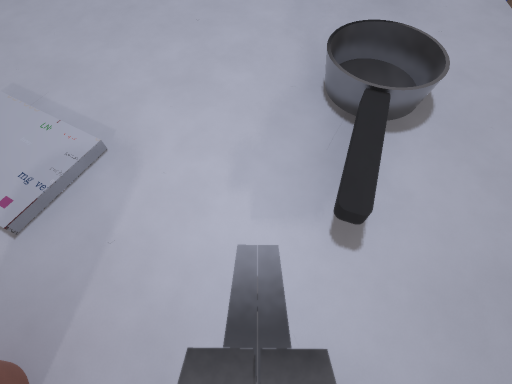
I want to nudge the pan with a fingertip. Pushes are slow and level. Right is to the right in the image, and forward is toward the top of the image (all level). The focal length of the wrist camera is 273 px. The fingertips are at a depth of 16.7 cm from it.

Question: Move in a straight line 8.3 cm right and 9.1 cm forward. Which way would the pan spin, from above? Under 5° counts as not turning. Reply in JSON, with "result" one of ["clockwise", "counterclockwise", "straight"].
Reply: {"result": "counterclockwise"}
